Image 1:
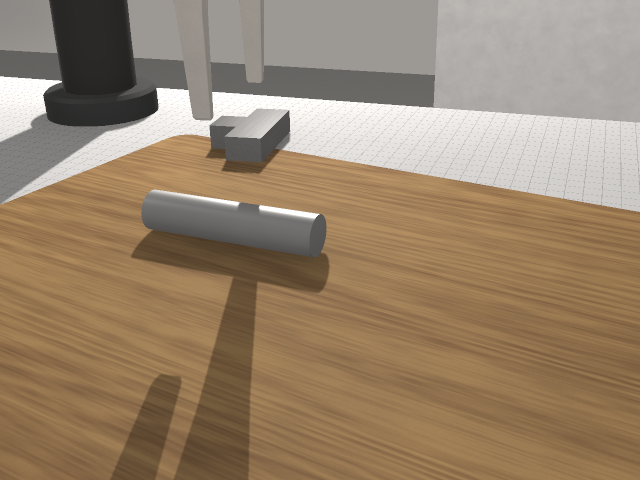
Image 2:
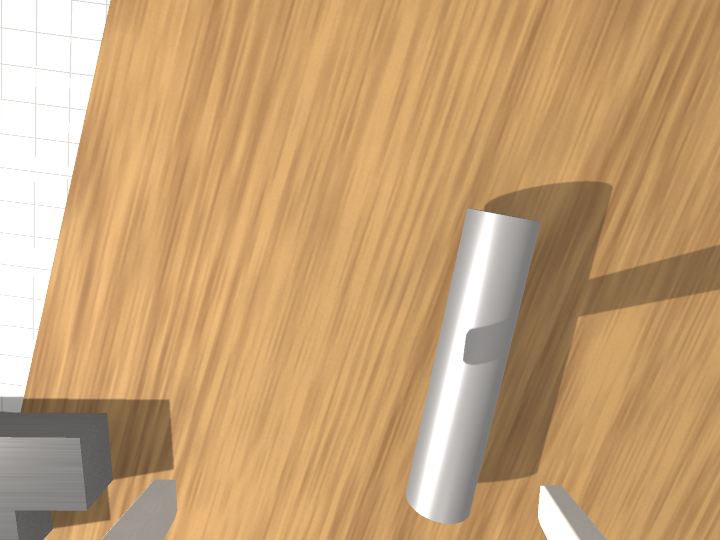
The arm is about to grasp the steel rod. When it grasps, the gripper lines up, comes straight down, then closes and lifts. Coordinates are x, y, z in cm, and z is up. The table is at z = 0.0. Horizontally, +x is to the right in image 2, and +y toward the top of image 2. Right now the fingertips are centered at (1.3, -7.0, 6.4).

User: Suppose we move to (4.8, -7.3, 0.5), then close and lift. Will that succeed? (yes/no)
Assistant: yes

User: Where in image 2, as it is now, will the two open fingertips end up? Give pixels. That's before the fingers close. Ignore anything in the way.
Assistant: (352, 388) and (581, 392)
